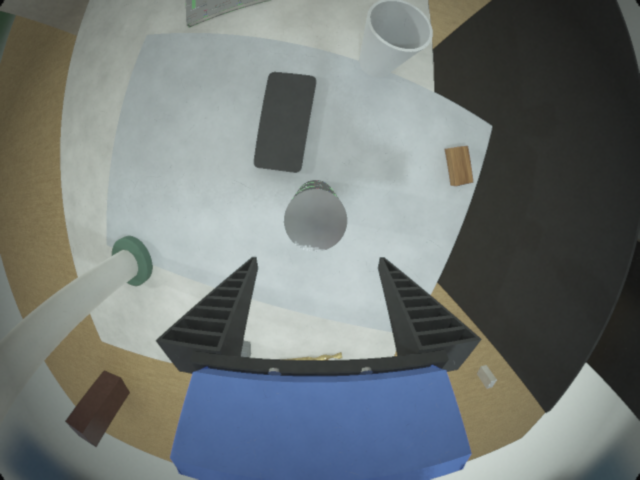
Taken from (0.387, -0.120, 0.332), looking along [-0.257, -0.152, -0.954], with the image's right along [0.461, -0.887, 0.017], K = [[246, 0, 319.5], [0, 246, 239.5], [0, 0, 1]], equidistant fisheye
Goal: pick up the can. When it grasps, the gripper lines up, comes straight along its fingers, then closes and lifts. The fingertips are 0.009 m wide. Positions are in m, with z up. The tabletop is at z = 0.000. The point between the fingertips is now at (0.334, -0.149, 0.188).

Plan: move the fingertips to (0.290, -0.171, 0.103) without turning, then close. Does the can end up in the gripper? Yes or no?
No

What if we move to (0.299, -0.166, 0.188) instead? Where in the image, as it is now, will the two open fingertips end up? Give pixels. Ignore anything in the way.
(261, 312) and (371, 312)

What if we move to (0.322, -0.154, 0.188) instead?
(257, 280) and (375, 280)
